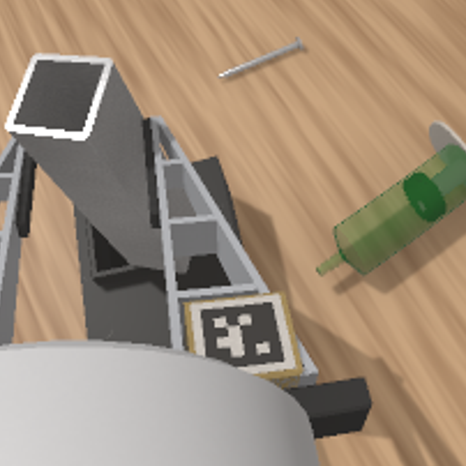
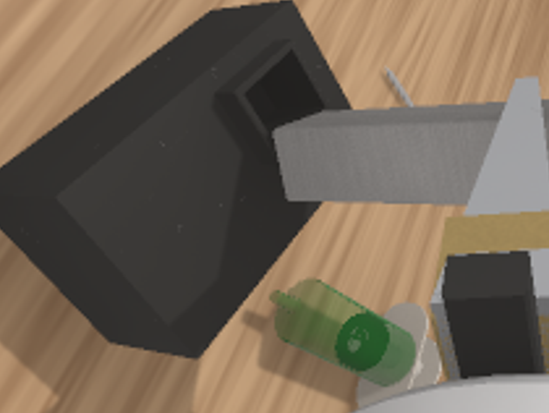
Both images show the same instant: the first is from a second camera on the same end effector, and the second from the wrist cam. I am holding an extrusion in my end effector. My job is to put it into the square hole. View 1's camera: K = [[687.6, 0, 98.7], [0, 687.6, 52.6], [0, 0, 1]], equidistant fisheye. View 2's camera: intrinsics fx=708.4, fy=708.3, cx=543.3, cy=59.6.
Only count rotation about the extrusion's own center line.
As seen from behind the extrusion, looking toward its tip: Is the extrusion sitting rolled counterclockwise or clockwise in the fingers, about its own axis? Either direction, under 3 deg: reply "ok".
Clockwise

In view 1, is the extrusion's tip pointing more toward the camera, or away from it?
Away

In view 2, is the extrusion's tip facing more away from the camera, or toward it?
Away

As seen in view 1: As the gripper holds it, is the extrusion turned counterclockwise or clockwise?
Clockwise

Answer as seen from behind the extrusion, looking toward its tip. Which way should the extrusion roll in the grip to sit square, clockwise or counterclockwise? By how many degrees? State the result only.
Counterclockwise, 20 deg
